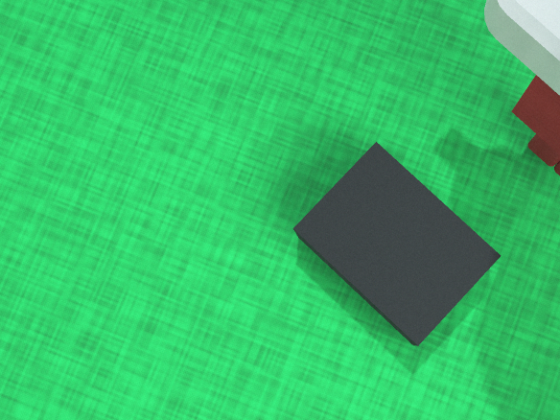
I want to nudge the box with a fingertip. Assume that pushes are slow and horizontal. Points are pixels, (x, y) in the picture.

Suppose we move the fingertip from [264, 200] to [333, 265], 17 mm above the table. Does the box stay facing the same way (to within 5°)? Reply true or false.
false
